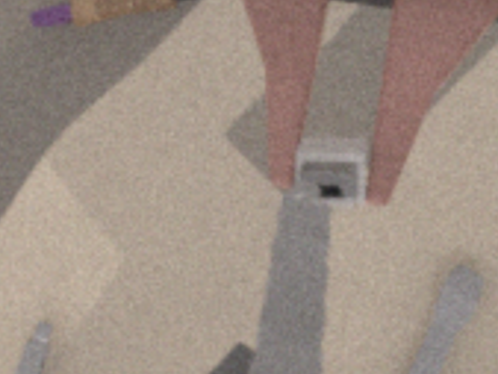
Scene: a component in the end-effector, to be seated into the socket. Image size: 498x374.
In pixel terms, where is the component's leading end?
[307, 187]

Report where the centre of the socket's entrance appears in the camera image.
[327, 191]

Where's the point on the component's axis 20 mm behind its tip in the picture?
[299, 256]

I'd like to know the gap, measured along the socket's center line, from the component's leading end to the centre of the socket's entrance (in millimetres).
10

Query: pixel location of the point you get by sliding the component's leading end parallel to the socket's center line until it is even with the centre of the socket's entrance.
[312, 171]

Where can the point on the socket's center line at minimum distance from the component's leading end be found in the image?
[323, 209]

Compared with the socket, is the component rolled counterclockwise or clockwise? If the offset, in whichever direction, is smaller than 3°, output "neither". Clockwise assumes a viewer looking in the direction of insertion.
clockwise

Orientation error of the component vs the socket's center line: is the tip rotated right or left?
left

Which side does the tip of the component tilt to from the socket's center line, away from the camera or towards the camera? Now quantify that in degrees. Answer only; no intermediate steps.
13.3° towards

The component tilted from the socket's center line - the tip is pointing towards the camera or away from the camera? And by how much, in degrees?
13.3° towards

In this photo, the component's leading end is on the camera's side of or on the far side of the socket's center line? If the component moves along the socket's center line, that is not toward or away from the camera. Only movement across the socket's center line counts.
camera's side

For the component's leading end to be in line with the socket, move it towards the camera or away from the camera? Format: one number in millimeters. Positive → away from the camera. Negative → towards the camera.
3
